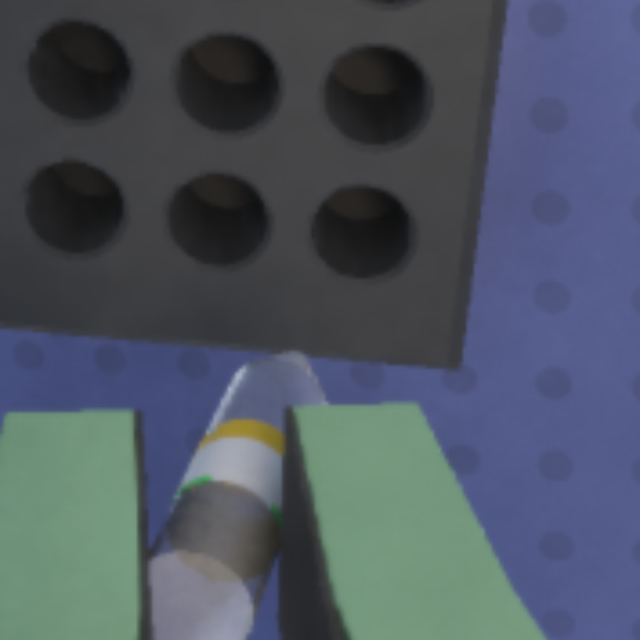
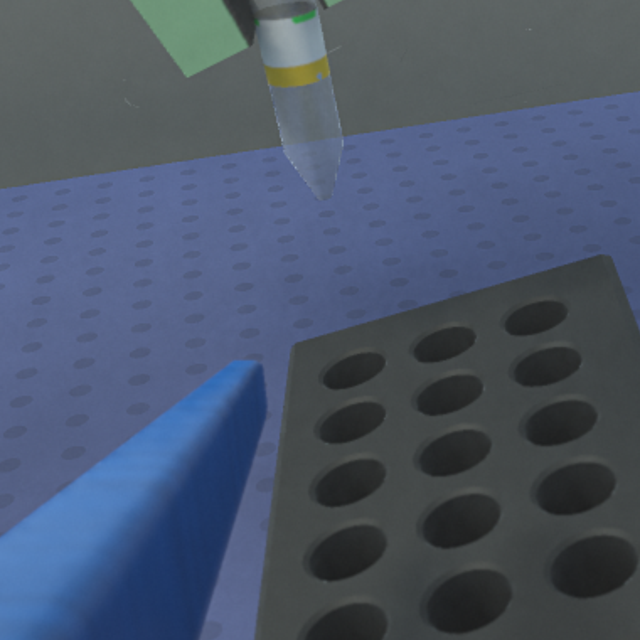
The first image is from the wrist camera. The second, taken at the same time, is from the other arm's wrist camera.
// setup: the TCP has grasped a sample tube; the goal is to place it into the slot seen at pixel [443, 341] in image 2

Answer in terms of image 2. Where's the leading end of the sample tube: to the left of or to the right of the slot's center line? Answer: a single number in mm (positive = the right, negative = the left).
-10
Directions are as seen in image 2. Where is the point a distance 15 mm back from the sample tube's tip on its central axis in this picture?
(305, 104)
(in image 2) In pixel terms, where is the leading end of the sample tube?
(324, 197)
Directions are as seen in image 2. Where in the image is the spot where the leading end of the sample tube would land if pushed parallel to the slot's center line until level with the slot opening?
(388, 358)
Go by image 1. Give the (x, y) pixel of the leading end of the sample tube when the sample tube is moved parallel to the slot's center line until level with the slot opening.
(305, 228)
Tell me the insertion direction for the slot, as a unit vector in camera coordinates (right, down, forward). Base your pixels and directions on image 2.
[0.25, 0.80, 0.54]
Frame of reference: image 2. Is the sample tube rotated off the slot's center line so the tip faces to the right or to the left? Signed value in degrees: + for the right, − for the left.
-9
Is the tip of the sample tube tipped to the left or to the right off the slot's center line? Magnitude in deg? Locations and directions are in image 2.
9° left
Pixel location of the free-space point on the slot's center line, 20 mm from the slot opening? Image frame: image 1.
(200, 302)
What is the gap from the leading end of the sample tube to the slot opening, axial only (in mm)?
31
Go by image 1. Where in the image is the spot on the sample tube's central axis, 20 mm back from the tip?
(248, 472)
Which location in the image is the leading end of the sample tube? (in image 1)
(294, 361)
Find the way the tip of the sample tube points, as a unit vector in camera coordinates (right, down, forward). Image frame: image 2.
[0.10, 0.83, 0.54]
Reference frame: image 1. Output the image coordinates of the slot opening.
(216, 222)
